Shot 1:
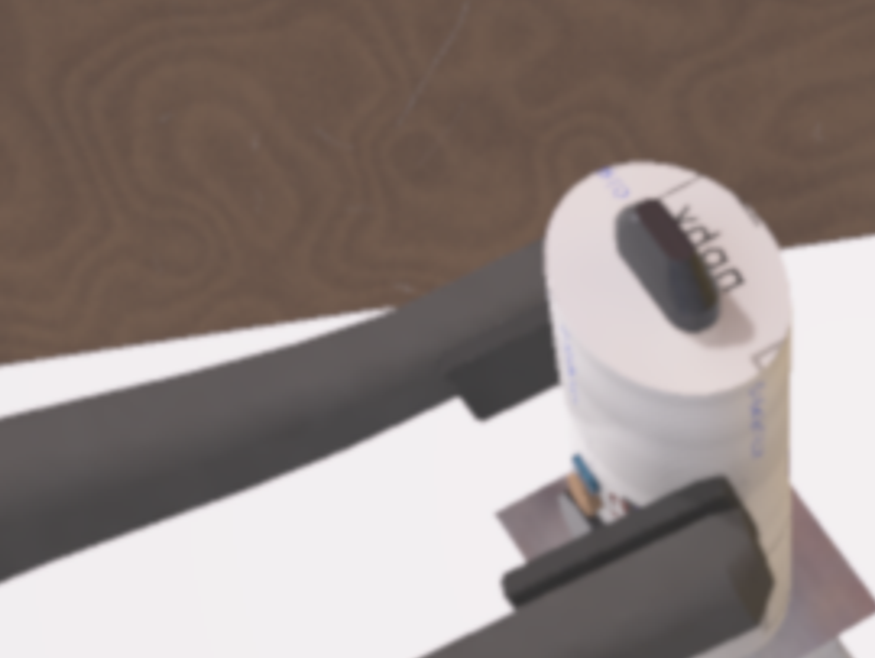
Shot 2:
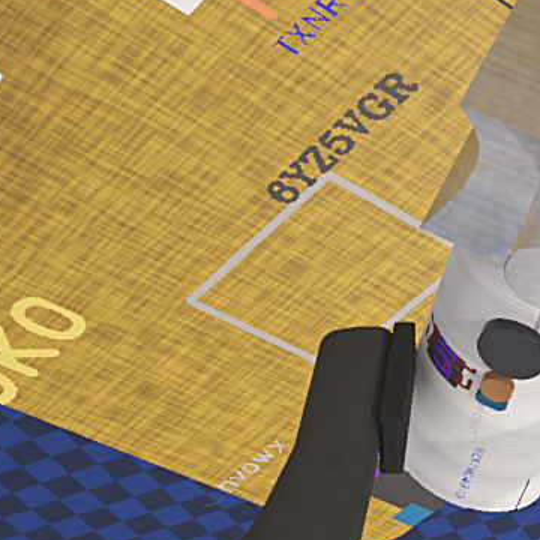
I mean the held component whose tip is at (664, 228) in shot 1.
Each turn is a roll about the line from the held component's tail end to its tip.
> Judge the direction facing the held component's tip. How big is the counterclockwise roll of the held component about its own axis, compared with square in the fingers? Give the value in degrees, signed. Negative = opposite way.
+17
